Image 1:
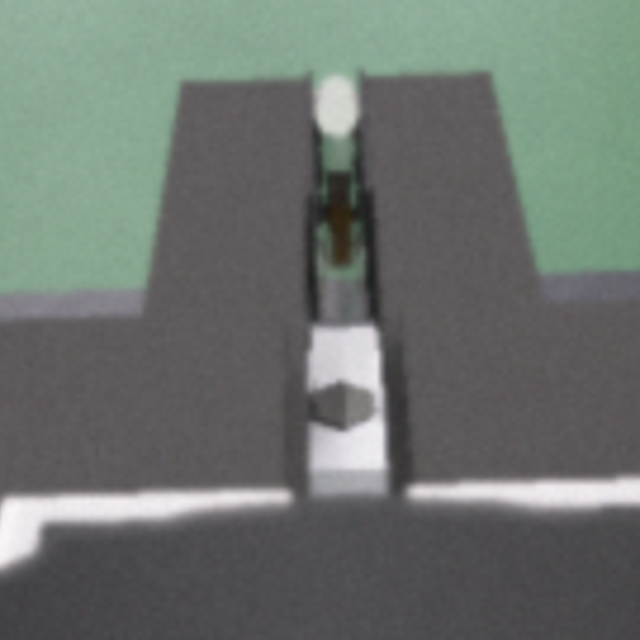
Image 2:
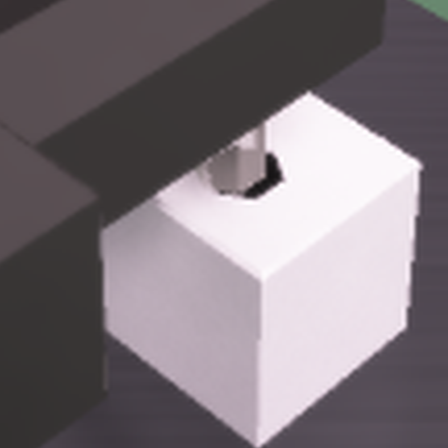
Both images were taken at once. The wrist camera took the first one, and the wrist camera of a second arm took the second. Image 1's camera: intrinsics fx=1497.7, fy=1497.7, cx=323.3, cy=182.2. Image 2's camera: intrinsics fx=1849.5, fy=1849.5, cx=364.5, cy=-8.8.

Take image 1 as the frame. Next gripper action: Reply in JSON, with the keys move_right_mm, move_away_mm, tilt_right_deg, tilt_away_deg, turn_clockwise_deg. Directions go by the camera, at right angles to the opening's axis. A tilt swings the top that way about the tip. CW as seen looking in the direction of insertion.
{"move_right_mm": -0.5, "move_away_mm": 3.0, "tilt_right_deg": 0, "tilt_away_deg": 0, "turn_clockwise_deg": 0}
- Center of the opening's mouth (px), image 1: [341, 405]
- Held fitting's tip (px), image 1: [346, 404]
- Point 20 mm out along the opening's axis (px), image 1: [334, 253]
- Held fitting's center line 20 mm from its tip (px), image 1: [341, 249]
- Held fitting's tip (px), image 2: [228, 170]
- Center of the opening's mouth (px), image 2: [244, 172]
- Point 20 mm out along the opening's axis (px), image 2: [247, 25]
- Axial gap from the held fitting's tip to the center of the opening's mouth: 2.5 mm
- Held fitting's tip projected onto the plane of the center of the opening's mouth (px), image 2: [228, 188]
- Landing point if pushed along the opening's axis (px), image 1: [346, 422]
